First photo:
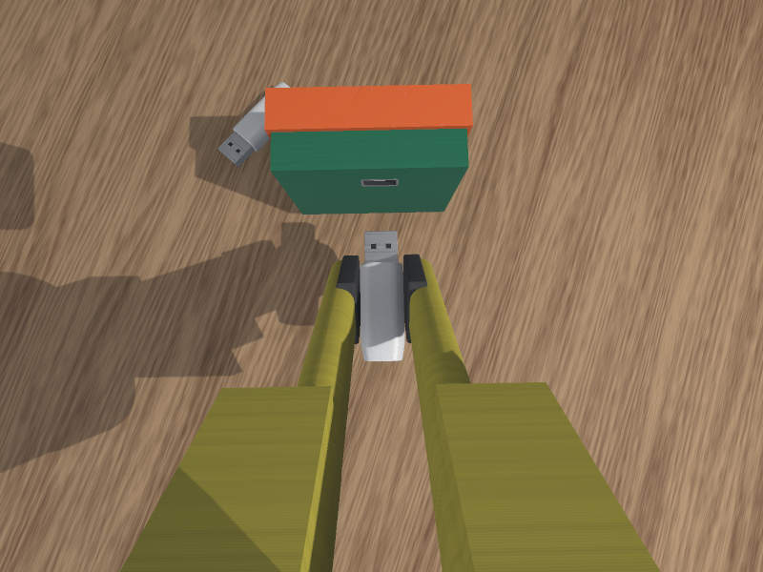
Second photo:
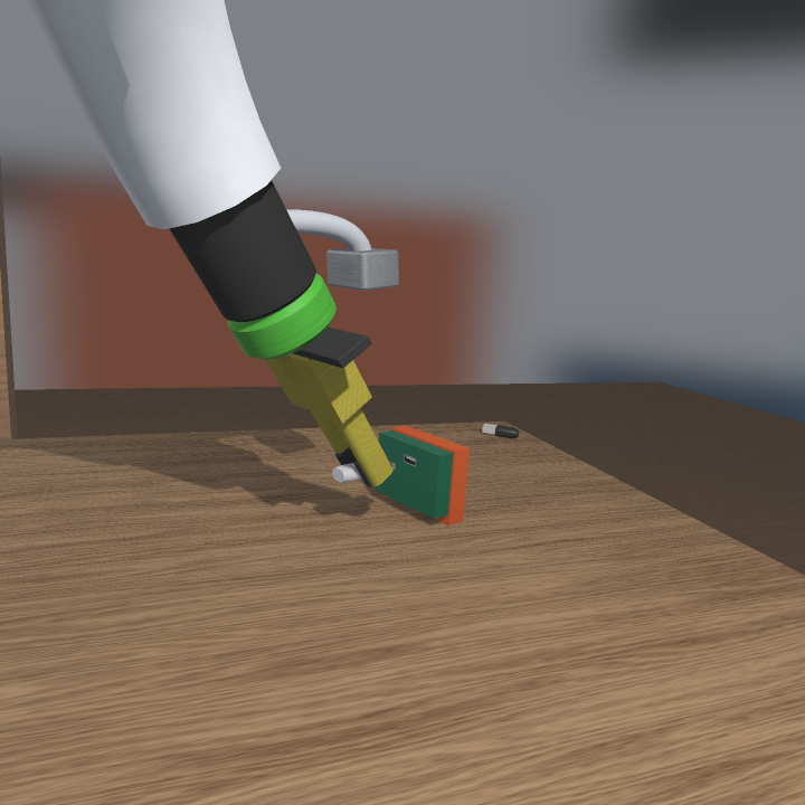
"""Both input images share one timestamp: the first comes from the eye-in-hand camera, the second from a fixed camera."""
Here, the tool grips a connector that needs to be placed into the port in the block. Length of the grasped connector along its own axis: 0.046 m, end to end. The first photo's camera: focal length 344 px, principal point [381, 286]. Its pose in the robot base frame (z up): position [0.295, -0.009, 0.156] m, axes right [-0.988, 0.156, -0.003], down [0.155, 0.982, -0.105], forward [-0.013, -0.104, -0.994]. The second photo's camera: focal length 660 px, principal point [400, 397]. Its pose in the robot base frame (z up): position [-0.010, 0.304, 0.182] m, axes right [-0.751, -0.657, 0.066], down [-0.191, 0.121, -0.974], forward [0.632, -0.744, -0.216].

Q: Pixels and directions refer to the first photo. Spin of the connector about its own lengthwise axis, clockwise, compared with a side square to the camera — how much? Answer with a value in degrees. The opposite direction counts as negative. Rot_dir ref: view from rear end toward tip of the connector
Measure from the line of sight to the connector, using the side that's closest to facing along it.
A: 0
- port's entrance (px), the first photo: [379, 182]
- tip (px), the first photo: [380, 232]
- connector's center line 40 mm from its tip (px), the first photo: [382, 341]
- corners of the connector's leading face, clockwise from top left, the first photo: [364, 231], [397, 230], [396, 233], [364, 234]
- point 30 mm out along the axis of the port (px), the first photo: [381, 261]
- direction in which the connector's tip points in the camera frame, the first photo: [-0.02, -0.99, 0.11]
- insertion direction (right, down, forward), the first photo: [-0.02, -0.99, 0.11]
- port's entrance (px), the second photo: [409, 460]
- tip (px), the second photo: [390, 464]
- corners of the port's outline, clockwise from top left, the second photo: [404, 454], [415, 459], [415, 465], [404, 461]
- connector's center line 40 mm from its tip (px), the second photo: [345, 473]
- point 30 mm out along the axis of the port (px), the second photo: [378, 466]
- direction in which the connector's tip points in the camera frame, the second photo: [0.75, -0.09, 0.65]
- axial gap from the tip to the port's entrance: 19.1 mm
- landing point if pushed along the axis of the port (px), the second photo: [409, 460]
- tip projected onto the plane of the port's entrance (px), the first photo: [379, 182]
